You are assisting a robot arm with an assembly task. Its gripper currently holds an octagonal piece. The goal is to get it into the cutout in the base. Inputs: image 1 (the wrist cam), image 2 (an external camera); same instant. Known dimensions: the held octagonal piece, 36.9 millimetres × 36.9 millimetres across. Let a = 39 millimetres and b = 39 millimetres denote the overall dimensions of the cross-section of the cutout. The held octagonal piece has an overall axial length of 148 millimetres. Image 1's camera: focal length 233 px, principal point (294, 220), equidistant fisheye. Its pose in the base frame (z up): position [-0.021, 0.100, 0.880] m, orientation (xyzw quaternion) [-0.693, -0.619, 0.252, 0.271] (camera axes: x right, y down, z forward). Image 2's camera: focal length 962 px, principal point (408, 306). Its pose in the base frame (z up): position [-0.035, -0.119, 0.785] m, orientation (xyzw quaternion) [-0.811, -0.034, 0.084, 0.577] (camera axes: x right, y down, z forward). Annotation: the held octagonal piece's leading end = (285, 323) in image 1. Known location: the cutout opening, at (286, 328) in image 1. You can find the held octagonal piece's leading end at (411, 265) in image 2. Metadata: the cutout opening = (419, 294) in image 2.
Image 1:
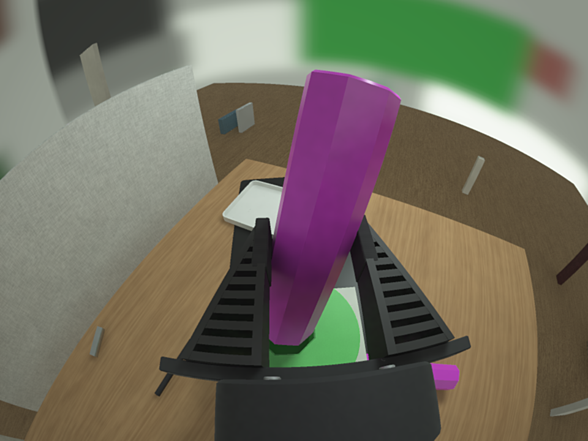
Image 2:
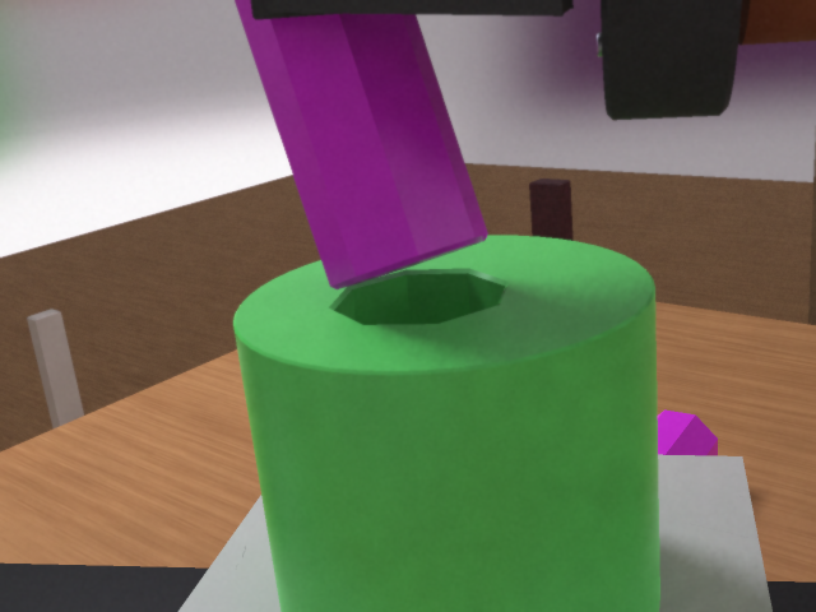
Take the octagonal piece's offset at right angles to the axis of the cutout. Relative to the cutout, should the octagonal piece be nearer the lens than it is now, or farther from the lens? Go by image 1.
Nearer
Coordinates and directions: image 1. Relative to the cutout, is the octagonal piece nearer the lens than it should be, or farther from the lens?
Farther
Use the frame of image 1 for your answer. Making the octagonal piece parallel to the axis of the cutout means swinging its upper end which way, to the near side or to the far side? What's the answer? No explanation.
Near side
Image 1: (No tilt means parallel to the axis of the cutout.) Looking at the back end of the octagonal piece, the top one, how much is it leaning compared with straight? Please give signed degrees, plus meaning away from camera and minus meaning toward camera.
+15°
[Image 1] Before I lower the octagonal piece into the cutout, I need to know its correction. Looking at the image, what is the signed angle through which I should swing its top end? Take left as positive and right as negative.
15°
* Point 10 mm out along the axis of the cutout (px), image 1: (285, 323)
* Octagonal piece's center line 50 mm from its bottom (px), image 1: (301, 272)
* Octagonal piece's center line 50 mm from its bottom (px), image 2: (344, 64)
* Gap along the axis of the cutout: 7.5 mm
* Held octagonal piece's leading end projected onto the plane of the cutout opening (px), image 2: (414, 295)
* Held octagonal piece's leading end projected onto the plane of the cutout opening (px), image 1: (285, 326)
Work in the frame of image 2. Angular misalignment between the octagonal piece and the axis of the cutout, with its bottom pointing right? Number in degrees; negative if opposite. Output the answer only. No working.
13
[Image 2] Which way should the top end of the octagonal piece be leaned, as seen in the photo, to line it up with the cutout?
Right
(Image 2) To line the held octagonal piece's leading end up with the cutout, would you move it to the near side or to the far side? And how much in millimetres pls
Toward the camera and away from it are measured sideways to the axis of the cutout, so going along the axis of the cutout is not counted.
Near side, 0.1 mm
